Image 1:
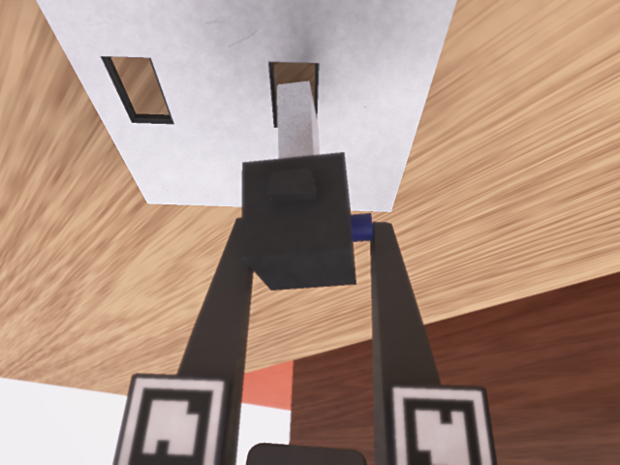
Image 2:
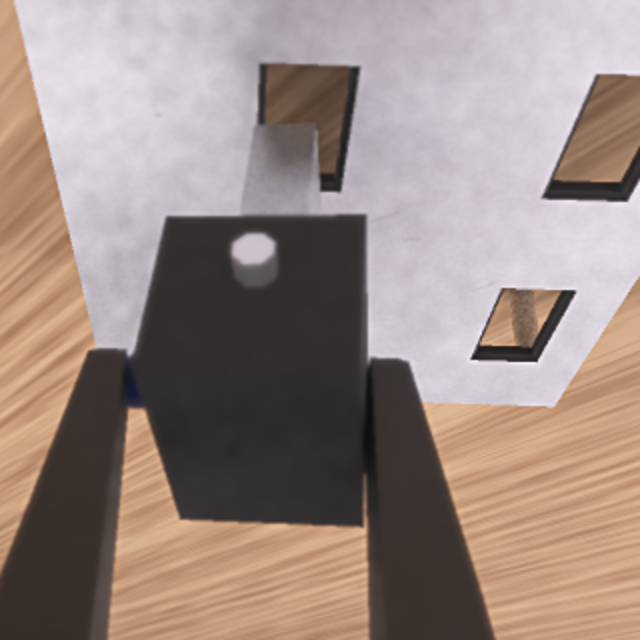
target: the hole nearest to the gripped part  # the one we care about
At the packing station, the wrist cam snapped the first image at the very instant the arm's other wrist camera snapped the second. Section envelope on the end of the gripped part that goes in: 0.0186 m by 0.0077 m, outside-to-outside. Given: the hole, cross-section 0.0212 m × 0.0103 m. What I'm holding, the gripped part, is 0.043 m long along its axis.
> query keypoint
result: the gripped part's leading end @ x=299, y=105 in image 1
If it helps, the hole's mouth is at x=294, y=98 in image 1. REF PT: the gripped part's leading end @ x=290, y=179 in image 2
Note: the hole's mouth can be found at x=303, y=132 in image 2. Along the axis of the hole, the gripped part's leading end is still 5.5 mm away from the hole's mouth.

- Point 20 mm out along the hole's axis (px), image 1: x=290, y=158
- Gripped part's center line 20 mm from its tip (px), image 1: x=301, y=176
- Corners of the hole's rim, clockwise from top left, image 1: x=272, y=64, x=314, y=66, x=313, y=126, x=277, y=125
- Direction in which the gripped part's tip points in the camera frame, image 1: [-0.04, -0.94, 0.35]
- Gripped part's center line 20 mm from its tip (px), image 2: x=277, y=290
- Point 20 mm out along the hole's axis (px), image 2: x=303, y=256
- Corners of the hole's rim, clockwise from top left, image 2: x=267, y=69, x=351, y=72, x=334, y=187, x=261, y=185
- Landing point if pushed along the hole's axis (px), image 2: x=291, y=148
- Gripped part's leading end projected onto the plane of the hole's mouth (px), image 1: x=300, y=89

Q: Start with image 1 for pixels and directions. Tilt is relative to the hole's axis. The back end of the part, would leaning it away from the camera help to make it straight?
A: No

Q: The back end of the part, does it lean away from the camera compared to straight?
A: Yes

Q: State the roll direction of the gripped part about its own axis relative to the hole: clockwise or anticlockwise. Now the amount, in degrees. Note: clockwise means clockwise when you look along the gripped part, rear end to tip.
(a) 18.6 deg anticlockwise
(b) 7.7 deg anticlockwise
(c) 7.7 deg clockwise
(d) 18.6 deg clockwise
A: b

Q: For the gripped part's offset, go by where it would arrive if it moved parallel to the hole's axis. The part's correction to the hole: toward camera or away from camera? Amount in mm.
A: Away from camera, 3.0 mm.

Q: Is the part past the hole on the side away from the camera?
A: No

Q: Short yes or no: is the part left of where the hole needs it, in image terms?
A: No

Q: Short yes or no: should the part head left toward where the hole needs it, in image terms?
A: Yes

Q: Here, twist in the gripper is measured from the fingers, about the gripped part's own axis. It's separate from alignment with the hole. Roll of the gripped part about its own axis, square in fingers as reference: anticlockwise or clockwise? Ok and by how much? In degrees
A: 7.4 deg anticlockwise

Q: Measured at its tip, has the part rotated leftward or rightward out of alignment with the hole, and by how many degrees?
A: Leftward, 5.0°

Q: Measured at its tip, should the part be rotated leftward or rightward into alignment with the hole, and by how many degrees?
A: Rightward, 5.0°

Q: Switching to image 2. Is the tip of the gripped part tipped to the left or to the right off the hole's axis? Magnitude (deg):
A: 4.0 deg right

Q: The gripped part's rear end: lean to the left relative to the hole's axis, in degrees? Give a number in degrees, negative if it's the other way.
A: 4.0
